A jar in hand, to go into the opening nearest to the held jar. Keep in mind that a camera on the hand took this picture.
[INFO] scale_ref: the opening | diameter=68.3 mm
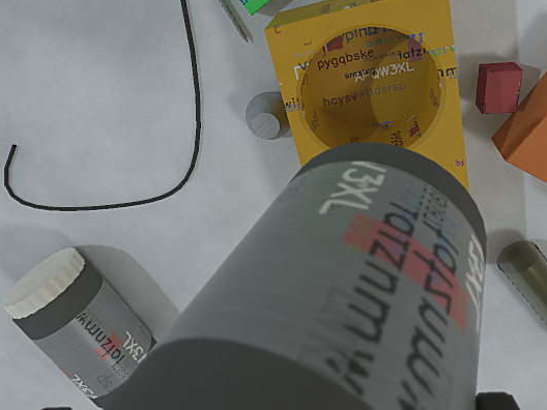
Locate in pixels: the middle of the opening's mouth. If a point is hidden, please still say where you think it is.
[369, 98]

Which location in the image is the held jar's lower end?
[378, 230]

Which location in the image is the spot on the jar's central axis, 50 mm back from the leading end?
[328, 347]

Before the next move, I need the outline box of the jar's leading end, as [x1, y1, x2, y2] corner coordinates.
[293, 145, 479, 303]

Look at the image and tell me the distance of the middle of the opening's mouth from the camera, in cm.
23.4 cm

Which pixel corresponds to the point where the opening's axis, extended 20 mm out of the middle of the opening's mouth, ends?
[370, 113]

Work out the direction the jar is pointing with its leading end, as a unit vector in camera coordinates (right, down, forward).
[0.42, -0.43, 0.80]

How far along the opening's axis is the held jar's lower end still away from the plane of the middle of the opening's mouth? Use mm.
95.2 mm

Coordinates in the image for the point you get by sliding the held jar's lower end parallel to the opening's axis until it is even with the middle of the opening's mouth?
[368, 118]

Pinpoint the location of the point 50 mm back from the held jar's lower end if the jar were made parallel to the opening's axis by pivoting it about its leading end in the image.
[389, 360]

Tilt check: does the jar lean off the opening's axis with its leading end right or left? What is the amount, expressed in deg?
right, 15.7 degrees

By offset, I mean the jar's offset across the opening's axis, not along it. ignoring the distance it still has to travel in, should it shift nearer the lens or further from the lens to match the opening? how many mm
nearer the lens, 10.3 mm

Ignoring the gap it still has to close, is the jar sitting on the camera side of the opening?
No
